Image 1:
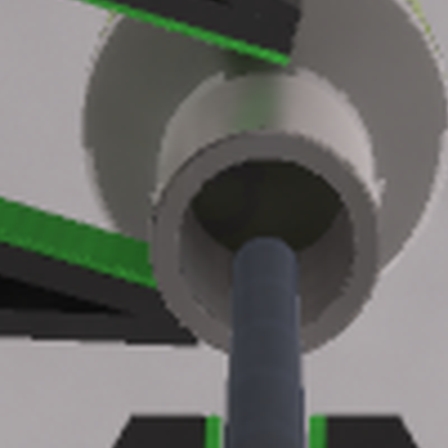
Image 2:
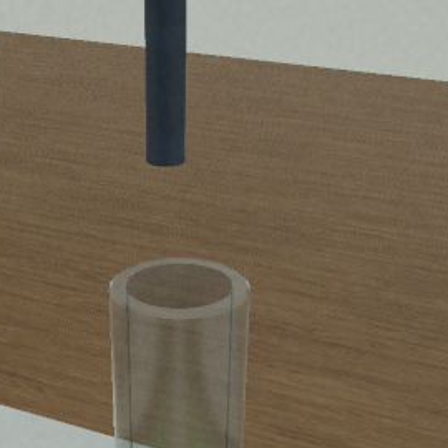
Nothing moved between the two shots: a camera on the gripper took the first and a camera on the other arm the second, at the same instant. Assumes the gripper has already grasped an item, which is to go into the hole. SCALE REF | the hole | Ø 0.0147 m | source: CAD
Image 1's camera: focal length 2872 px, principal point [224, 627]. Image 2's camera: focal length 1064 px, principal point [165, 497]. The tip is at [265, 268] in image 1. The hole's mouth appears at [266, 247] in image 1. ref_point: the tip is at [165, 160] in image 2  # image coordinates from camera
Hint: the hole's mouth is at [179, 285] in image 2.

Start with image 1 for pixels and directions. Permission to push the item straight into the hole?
Yes. It's lined up and straight, so guide it straight in.
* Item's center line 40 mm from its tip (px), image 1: [265, 404]
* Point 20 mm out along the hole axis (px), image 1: [266, 301]
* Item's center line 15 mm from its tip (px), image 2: [165, 34]
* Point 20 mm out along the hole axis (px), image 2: [180, 137]
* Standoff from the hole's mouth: 17.2 mm
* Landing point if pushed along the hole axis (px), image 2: [166, 287]
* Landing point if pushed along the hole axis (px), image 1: [265, 223]
